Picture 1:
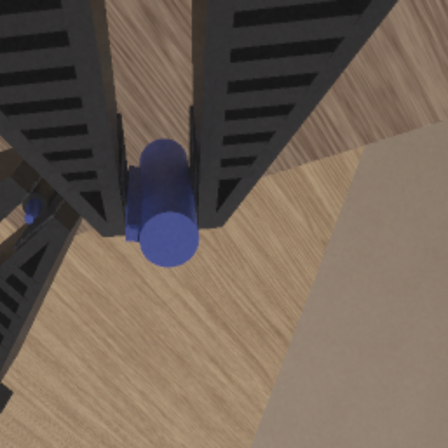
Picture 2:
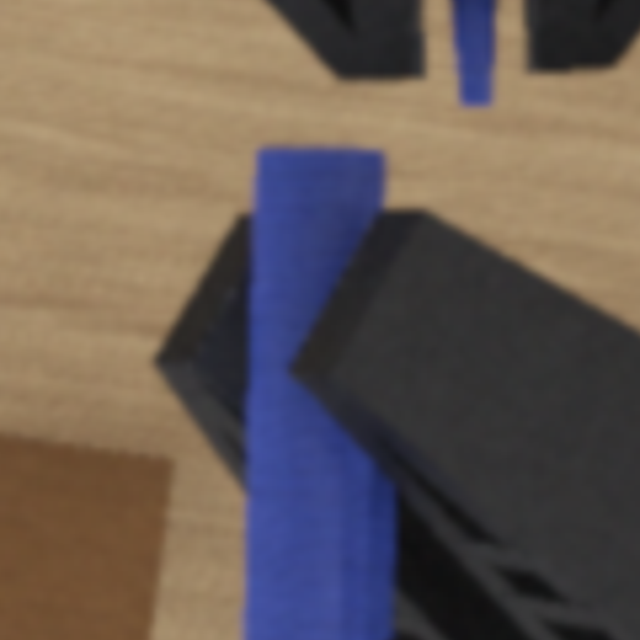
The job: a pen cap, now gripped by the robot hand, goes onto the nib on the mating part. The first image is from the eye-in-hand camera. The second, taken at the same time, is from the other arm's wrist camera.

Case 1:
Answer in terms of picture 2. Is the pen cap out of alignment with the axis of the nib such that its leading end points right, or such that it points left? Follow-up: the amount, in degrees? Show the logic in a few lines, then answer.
Leading end at [320, 150]
30 mm back along its center line: [310, 539]
If it were straight, that would be at [334, 539]
The difference has a component of 24.6 px left
At about 12.83 px/mm, that's 24.6 / 12.83 = 1.9 mm
Its back end leans asin(1.9 / 30) = 4° that way, so its leading end points right
Answer: right, 4°

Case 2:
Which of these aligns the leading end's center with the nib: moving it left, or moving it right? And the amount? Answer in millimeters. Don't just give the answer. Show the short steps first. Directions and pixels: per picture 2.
Leading end at [320, 150], nib at [476, 105]
Gap along the axis ≈ 0.5 mm
Pushed straight on, it lands at [320, 144]
Its miss has a component of 155.8 px left
Scale that way ≈ 14.29 px/mm
Offset = 155.8 / 14.29 = 10.9 mm
Answer: right, 10.9 mm

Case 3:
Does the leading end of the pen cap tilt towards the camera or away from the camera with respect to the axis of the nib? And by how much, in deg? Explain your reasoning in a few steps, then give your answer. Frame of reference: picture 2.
If it were straight, the pen cap would be seen about 86° from end-on
It's seen about 87° from end-on
Its back end leans 87 - 86 = 1° away from the camera, so its leading end points towards the camera
Answer: towards, 1°

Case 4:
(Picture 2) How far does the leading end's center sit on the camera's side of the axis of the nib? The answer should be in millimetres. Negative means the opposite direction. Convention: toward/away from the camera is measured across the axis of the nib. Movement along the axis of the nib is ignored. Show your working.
Picture 2: leading end at [320, 150], nib at [476, 105]
Picture 1: leading end at [163, 162], nib at [28, 219]
Let g be the gap along the axis, d the offset away from picture 2's camera, and s the offset to the right in picture 2
s ≈ -10.9 mm
In picture 2 it looks 2.8 mm out along the axis: 1.0 g + 0.08 d = 2.8
In picture 1 it looks -22.7 mm out along the axis: 0.39 g - 0.87 d - 0.31 s = -22.7
Solving: g = 0.4 mm, d = 30.1 mm
Answer: -30.1
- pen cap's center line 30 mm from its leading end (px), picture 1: [167, 219]
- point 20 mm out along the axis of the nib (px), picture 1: [12, 255]
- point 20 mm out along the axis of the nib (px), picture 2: [485, 419]
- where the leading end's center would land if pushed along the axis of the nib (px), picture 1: [163, 161]

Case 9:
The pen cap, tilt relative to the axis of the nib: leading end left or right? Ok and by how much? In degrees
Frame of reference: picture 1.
left, 3°

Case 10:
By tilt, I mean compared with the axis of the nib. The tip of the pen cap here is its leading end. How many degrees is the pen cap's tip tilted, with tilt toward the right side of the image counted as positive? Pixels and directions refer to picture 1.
-3°
